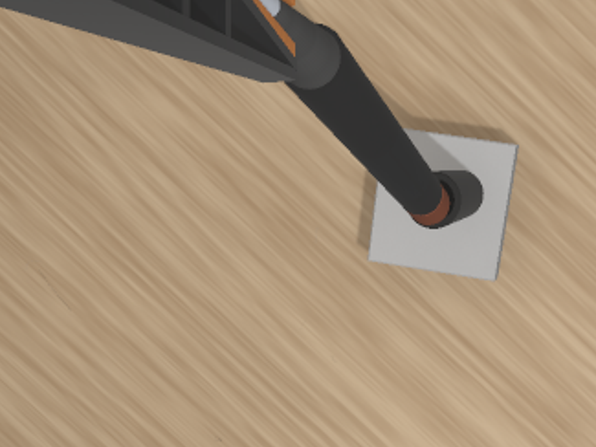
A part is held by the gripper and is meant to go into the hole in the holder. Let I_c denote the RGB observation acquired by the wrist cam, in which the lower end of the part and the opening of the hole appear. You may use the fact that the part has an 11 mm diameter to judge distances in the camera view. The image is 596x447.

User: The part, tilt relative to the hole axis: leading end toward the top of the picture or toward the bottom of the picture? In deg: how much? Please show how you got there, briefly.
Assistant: Leading end at (429, 204)
50 mm back along its center line: (387, 152)
If it were straight, that would be at (390, 214)
The difference has a component of 61.5 px toward the top of the picture
At about 4.88 px/mm, that's 61.5 / 4.88 = 12.6 mm
Its back end leans asin(12.6 / 50) = 15° that way, so its leading end points toward the bottom of the picture
Answer: 15° down
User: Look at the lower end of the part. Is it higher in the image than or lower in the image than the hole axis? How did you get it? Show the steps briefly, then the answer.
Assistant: Leading end at (429, 204), hole at (433, 200)
Gap along the axis ≈ 2.7 mm
Pushed straight in, it lands at (431, 204)
Its miss has a component of 4.2 px toward the bottom of the picture
Scale that way ≈ 3.87 px/mm
Offset = 4.2 / 3.87 = 1.1 mm
Answer: Lower
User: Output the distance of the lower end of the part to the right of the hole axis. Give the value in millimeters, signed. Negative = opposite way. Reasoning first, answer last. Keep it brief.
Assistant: Leading end at (429, 204), hole at (433, 200)
Gap along the axis ≈ 2.7 mm
Pushed straight in, it lands at (431, 204)
Its miss has a component of 1.6 px to the left
Scale that way ≈ 3.73 px/mm
Offset = 1.6 / 3.73 = 0.4 mm
Answer: -0.4
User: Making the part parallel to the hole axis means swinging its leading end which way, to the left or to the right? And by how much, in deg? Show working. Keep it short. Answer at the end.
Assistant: Leading end at (429, 204)
50 mm back along its center line: (387, 152)
If it were straight, that would be at (390, 214)
The difference has a component of 3.9 px to the left
At about 4.64 px/mm, that's 3.9 / 4.64 = 0.8 mm
Its back end leans asin(0.8 / 50) = 1° that way, so its leading end points to the right
Answer: 1° left
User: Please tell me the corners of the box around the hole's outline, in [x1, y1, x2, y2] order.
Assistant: [411, 178, 454, 222]
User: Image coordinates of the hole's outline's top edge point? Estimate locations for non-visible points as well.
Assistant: (433, 178)
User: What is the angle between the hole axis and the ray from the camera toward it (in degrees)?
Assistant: 10
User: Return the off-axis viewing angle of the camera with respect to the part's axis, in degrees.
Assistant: 16
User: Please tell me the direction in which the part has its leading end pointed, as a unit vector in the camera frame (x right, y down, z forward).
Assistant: [0.18, 0.00, 0.98]
